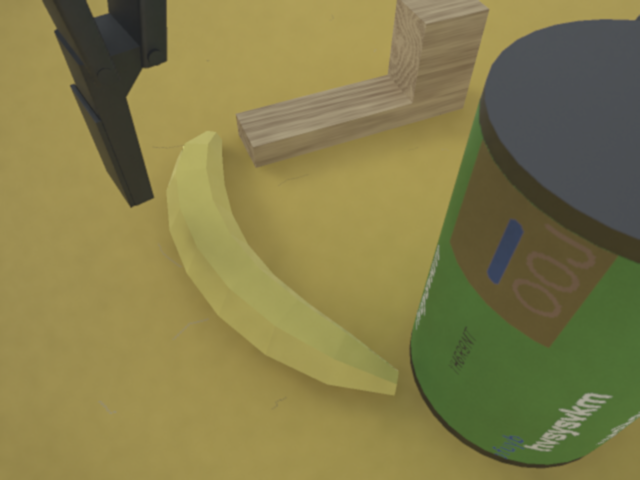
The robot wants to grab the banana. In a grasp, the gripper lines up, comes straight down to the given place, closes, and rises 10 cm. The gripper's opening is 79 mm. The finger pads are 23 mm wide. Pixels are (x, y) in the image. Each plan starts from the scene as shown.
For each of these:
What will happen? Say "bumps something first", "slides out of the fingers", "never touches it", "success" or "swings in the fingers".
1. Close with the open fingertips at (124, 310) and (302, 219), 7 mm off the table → success
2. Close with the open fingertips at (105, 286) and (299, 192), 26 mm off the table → never touches it
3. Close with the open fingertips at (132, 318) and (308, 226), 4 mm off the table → success
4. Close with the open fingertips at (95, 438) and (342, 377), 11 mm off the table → bumps something first
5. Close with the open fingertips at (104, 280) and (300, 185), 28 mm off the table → never touches it
